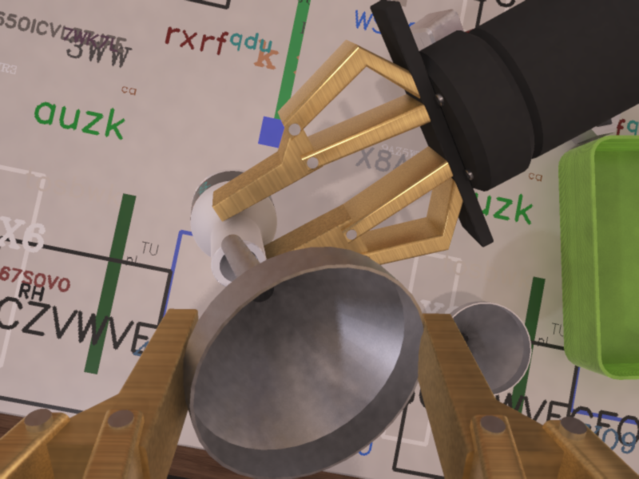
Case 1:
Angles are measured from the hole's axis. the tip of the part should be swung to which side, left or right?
right
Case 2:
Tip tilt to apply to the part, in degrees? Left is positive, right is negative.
-12°
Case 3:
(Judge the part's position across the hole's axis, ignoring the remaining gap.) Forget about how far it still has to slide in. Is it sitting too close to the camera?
Yes
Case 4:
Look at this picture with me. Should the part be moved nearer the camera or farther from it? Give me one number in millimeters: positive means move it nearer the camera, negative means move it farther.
-11.4 mm
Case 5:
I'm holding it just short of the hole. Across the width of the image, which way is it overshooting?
To the left.
